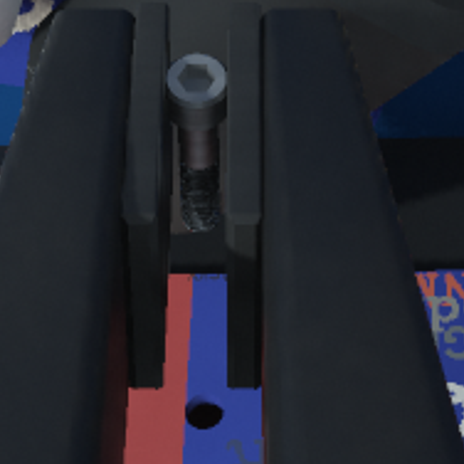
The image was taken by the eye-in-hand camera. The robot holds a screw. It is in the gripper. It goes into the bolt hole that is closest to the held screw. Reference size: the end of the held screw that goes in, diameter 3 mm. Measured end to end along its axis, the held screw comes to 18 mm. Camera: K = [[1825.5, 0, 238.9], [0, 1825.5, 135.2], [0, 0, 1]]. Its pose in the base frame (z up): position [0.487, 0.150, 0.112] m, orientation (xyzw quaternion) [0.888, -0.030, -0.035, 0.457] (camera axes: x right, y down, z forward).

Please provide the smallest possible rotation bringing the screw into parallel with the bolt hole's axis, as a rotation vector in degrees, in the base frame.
[-1, 0, 5]

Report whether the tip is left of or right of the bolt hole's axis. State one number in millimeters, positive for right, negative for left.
3

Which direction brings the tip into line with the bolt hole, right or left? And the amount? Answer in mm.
3 mm left

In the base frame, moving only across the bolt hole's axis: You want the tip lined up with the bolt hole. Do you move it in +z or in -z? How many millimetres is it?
0 mm

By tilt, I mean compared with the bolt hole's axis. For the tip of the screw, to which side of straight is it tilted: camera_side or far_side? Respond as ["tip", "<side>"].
["tip", "far_side"]

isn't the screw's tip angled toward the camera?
no

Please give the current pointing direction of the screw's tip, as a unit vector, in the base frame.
[-0.09, -1.00, -0.01]

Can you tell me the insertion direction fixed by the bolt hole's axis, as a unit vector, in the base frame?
[0.00, -1.00, 0.00]

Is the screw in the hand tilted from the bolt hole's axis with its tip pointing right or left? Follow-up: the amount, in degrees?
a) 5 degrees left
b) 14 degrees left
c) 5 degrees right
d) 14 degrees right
a

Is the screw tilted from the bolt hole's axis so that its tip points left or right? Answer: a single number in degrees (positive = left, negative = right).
5
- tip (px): [201, 216]
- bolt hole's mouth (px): [204, 411]
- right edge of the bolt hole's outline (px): [223, 407]
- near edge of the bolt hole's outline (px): [207, 429]
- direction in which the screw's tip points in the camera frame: [0.00, 0.57, 0.82]
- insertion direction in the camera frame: [0.08, 0.58, 0.81]
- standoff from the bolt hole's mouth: 31 mm
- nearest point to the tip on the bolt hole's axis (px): [162, 221]
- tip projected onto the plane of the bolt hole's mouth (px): [236, 407]
